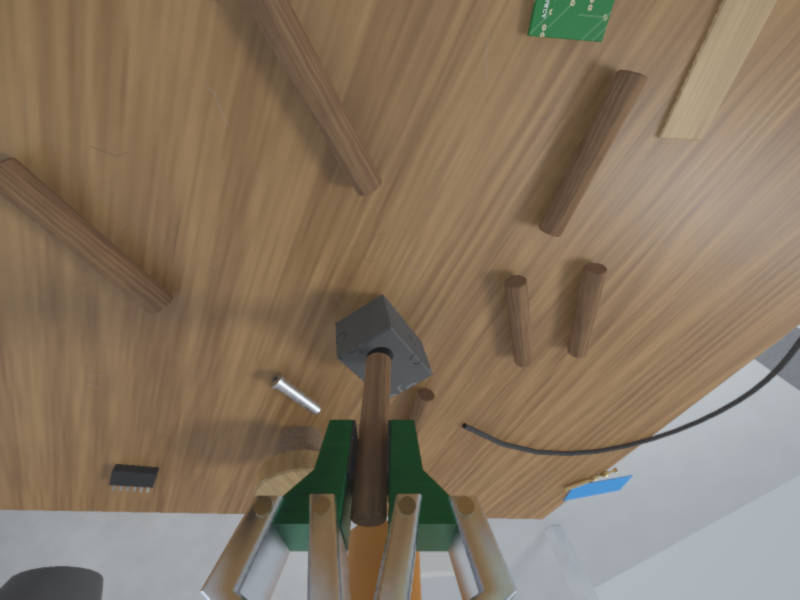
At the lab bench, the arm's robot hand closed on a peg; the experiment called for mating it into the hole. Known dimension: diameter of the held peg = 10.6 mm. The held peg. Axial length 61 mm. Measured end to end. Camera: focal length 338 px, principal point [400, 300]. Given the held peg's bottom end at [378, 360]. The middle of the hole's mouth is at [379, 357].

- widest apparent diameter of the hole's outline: 28 px
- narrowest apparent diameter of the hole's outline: 20 px
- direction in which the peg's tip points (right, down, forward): [0.00, -0.62, 0.78]
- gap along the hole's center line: 4 mm
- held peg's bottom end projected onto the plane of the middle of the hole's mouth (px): [377, 353]
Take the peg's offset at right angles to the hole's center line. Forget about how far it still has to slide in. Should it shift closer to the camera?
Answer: No
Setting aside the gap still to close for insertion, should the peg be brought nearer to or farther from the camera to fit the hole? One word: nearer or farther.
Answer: farther
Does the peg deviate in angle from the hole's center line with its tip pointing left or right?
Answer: right
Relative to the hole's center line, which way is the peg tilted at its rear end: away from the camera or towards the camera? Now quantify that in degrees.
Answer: 1.6 degrees away
